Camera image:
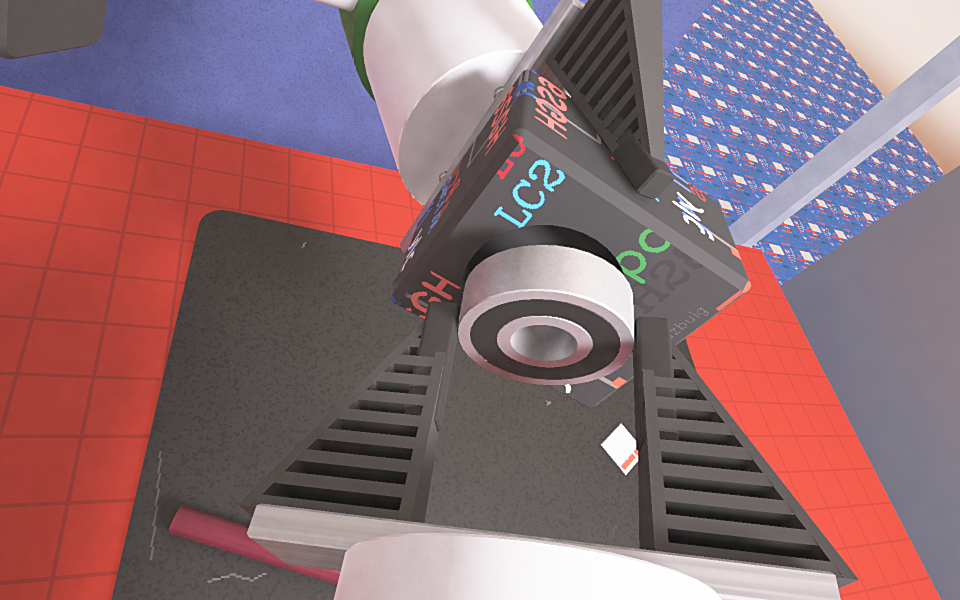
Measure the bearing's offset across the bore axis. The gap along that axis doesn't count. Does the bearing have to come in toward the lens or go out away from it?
out
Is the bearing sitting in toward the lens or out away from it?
in
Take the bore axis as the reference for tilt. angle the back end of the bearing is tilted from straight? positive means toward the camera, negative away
-13.5°
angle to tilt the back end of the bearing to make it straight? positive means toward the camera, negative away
+13.5°
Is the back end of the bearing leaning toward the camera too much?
No
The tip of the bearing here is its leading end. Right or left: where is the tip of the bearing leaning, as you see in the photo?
right
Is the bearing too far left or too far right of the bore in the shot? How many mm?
Right, 1.1 mm
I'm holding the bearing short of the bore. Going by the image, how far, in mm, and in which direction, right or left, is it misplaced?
1.1 mm, right
